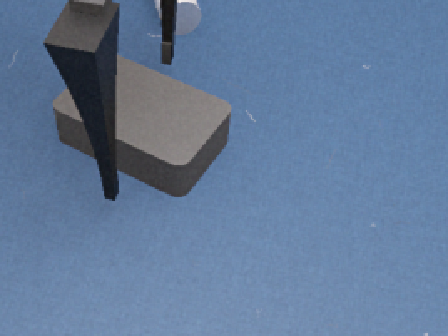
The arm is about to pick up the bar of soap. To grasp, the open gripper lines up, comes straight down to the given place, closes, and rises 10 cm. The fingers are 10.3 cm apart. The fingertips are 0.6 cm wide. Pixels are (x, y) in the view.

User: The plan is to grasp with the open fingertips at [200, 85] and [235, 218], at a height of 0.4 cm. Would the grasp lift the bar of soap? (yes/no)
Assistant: no
